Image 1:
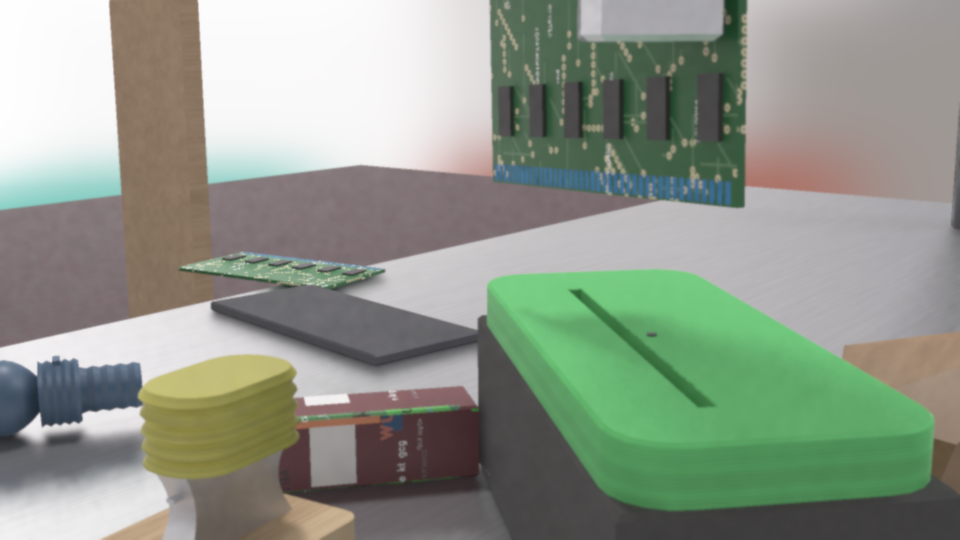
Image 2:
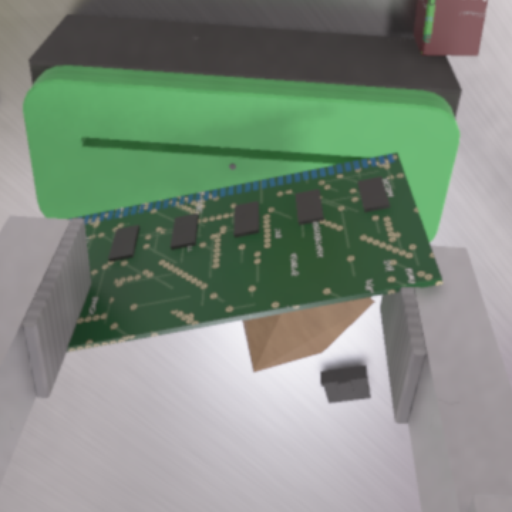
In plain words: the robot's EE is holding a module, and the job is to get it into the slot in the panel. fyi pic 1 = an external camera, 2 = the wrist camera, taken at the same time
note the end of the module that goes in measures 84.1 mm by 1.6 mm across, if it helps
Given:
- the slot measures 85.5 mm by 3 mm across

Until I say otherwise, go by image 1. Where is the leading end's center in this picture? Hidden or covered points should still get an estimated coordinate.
(596, 192)

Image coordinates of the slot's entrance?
(628, 336)

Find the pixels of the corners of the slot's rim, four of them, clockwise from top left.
(568, 289), (581, 289), (716, 404), (697, 405)

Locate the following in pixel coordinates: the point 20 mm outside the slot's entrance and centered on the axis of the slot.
(631, 232)

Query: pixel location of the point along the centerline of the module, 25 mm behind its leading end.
(595, 55)

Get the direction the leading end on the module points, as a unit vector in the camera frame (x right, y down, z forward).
[0.02, 0.99, 0.14]

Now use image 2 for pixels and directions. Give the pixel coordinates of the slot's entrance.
(233, 152)

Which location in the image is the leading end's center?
(223, 189)

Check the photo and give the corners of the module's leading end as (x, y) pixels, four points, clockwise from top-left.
(64, 218), (389, 153), (390, 158), (67, 223)

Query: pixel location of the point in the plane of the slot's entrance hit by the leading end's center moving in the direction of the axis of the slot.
(233, 131)

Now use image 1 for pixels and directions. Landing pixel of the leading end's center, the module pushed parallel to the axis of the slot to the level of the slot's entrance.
(594, 338)

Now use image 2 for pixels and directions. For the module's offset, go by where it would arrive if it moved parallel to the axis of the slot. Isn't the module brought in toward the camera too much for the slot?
Yes

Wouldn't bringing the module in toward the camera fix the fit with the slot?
No

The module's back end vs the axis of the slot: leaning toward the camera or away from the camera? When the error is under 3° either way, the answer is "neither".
neither

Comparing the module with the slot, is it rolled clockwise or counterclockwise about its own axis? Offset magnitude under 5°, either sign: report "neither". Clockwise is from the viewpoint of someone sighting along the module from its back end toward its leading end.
Counterclockwise

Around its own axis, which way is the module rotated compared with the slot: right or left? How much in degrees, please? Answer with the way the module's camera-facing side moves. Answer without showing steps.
Left, 16°

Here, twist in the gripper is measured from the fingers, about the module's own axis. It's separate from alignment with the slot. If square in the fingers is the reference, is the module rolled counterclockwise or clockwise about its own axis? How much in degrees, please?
Counterclockwise, 16°

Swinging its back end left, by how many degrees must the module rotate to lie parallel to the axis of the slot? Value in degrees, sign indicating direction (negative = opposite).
4
